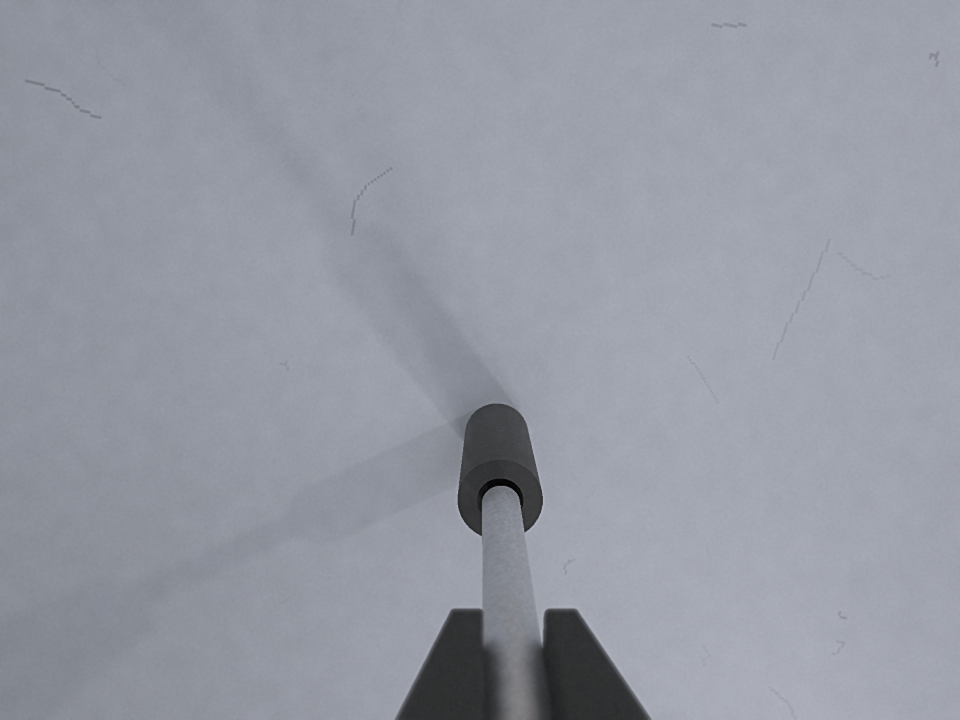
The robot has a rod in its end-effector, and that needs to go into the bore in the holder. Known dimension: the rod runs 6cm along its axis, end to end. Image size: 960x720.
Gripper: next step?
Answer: Shift the rod 1.0 mm farther from the camera. Then slide it straight in.
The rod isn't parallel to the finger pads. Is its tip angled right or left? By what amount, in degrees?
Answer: 0°
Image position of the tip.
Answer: (500, 503)
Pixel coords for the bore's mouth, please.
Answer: (500, 500)
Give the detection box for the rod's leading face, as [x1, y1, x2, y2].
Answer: [482, 485, 519, 521]
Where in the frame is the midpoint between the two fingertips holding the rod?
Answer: (512, 648)
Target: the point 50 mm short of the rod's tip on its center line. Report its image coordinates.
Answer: (515, 685)
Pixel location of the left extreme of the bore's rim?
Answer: (476, 501)
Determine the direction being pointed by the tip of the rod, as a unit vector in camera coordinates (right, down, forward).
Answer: [0.00, -0.19, 0.98]
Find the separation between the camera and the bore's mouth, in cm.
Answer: 12.6 cm
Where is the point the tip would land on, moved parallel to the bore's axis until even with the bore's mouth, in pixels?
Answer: (500, 495)
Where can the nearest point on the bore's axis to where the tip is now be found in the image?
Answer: (500, 508)
